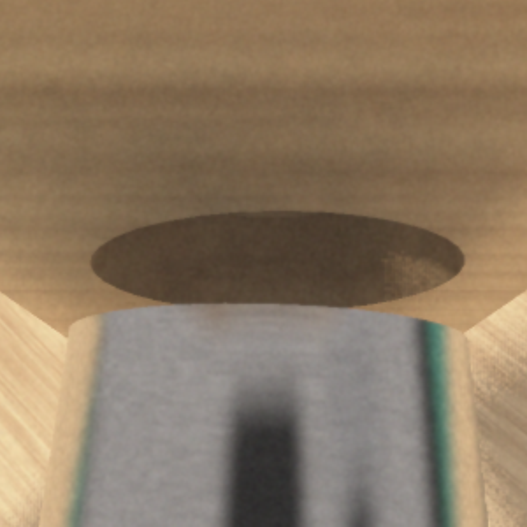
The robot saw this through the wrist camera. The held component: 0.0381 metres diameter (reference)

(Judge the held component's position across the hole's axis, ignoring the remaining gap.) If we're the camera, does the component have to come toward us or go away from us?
away from us

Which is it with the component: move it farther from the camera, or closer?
Move it farther from the camera, 1.2 mm.

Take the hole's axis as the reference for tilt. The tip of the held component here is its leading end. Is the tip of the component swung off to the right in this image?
Yes.

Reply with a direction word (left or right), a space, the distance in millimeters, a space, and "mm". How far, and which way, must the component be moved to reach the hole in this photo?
right 1.0 mm

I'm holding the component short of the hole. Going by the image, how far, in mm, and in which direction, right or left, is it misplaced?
1.0 mm, left

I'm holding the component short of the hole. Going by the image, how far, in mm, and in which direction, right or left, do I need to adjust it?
1.0 mm, right
